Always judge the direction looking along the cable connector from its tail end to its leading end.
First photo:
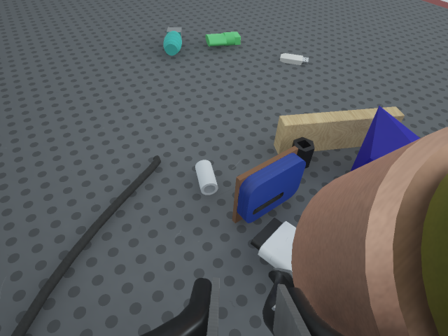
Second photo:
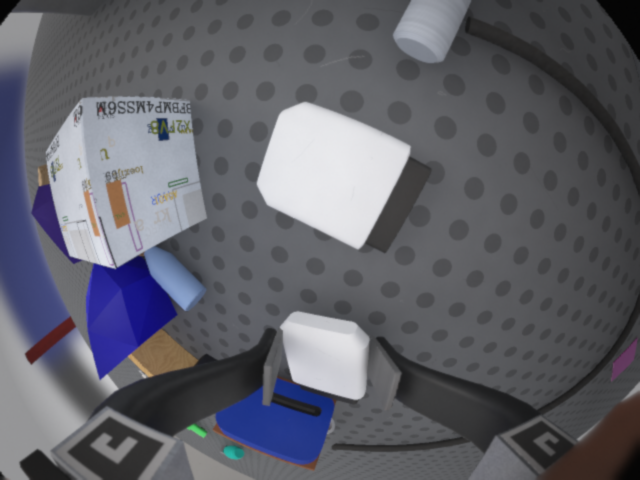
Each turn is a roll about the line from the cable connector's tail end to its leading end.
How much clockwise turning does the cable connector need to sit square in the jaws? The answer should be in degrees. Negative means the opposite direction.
-24.1
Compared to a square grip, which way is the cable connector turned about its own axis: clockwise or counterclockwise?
clockwise
